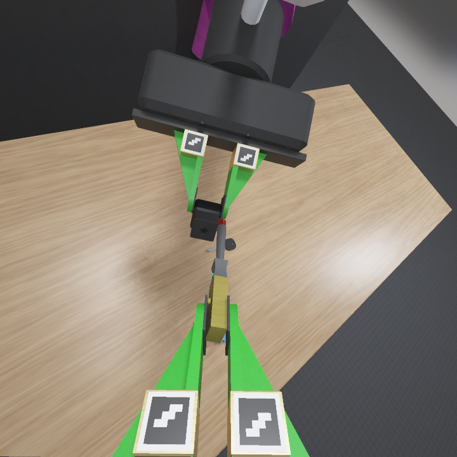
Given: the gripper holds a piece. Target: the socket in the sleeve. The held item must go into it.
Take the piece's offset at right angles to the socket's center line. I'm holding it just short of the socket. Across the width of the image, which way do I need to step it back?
To the left.

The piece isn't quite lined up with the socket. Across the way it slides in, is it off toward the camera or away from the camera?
toward

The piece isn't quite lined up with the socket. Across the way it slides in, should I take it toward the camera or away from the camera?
away
